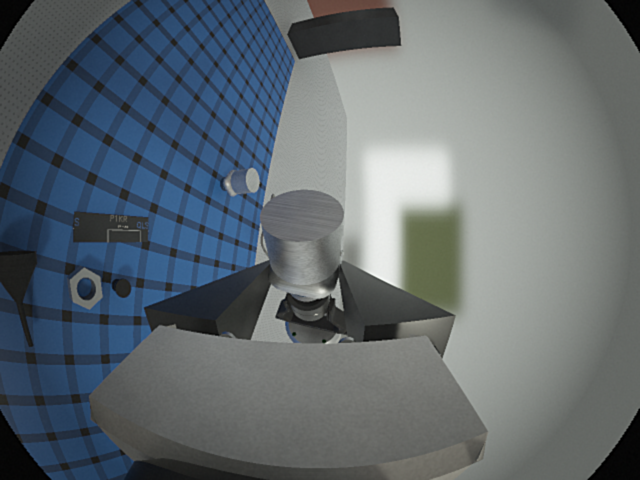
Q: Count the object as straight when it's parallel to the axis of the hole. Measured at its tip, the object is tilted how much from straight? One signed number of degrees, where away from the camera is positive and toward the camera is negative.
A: -7.9°
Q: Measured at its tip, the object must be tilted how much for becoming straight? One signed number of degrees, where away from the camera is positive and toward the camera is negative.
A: +7.9°
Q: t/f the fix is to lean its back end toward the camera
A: true
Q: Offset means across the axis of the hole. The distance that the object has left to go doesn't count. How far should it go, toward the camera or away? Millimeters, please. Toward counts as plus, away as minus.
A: -5.3 mm
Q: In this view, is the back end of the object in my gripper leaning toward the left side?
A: No
